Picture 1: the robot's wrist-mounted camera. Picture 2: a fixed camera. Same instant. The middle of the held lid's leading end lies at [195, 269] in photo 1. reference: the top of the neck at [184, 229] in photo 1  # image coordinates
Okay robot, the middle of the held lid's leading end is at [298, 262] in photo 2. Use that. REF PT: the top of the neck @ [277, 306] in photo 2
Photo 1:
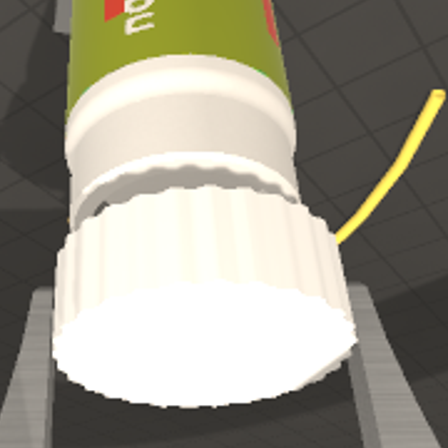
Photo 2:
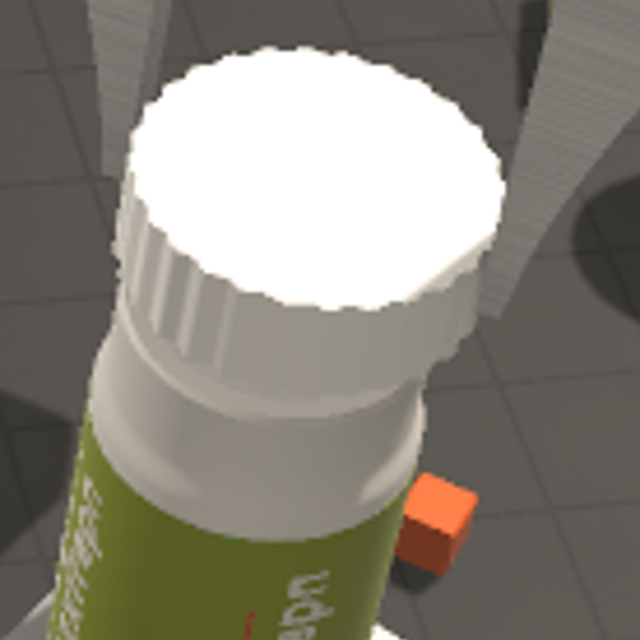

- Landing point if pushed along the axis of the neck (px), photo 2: [288, 308]
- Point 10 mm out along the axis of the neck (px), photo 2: [288, 254]
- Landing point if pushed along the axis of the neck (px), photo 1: [192, 227]
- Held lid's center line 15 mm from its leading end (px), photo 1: [201, 347]
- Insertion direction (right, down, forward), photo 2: [-0.02, 0.70, 0.72]
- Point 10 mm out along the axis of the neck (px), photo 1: [187, 276]
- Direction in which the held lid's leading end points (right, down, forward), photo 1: [0.00, -0.82, 0.58]
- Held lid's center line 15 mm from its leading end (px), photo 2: [315, 182]
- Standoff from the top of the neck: 8.9 mm
